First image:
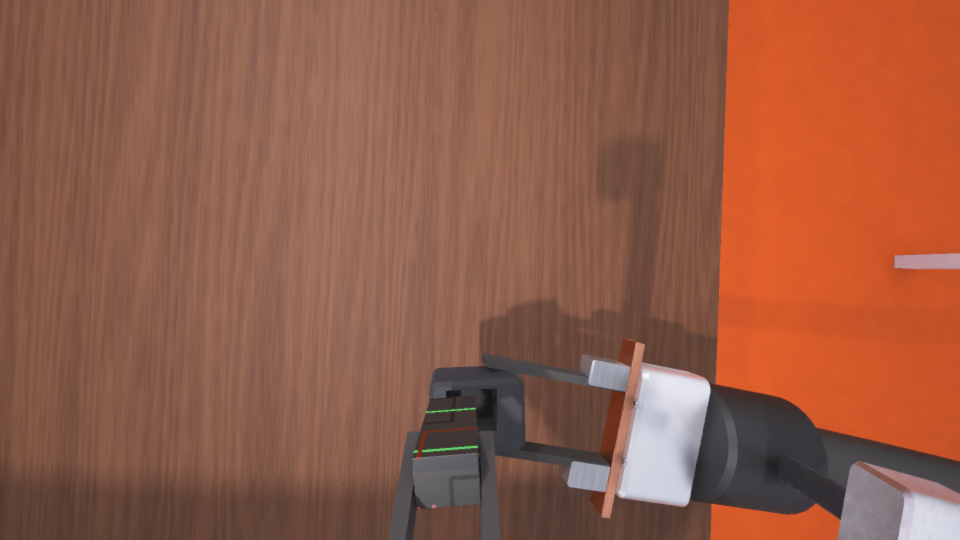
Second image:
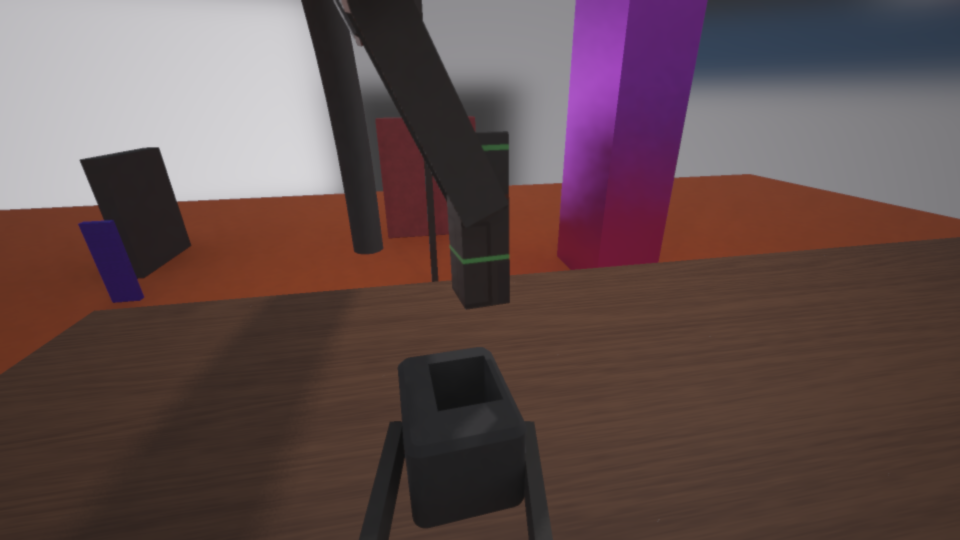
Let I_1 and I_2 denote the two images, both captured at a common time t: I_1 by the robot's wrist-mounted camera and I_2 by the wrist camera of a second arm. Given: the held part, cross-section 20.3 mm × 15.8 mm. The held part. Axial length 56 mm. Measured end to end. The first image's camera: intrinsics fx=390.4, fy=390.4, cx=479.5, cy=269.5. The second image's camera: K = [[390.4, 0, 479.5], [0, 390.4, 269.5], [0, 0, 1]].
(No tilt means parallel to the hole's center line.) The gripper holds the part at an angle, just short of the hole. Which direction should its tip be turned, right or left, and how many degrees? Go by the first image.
Left, 3 degrees
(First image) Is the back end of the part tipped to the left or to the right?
left
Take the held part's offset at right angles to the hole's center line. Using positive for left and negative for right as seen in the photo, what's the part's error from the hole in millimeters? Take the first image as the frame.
+8.8 mm
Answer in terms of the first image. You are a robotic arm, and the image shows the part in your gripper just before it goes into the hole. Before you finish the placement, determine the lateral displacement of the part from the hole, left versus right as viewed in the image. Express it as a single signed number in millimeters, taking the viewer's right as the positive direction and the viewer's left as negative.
-8.8 mm
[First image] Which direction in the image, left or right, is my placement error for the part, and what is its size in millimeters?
Left, 8.8 mm
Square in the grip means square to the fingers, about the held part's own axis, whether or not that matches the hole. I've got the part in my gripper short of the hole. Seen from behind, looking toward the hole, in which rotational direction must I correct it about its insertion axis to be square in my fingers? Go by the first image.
Clockwise
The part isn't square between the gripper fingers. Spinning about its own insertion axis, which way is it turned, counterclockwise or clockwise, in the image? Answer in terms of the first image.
counterclockwise
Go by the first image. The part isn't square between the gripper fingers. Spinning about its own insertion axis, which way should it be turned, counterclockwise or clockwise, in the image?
clockwise
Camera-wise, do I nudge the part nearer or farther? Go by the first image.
farther
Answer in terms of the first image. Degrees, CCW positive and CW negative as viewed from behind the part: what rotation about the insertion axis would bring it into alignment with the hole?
-3°
